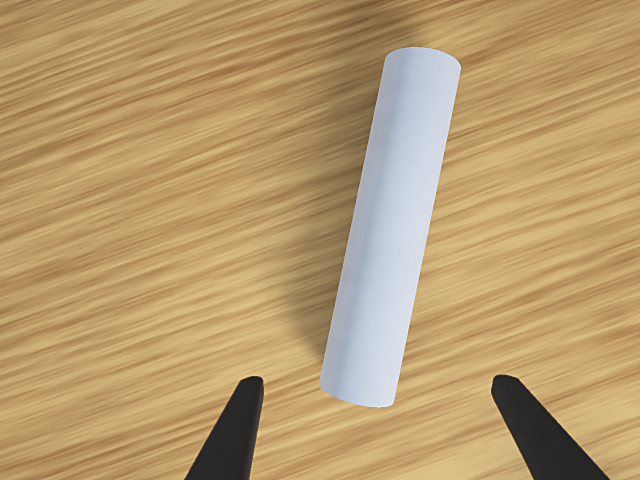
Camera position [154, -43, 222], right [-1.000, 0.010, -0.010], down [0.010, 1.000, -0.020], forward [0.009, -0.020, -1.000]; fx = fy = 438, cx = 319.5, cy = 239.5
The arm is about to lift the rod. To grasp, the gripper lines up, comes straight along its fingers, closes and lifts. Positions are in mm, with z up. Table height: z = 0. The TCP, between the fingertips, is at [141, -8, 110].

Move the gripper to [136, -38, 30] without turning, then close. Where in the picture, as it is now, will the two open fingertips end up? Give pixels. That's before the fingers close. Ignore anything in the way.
[298, 258] and [431, 257]

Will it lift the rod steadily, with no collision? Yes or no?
No

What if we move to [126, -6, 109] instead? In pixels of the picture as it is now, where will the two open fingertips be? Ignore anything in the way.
[320, 392] and [547, 391]

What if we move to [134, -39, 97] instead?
[293, 262] and [496, 260]

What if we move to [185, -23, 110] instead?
[90, 327] and [316, 325]

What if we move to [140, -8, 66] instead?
[283, 347] and [447, 346]

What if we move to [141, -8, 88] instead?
[273, 363] and [464, 362]

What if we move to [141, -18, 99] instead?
[269, 338] and [475, 336]

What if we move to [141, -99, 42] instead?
[284, 113] and [424, 112]

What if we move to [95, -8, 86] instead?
[422, 360] and [610, 359]
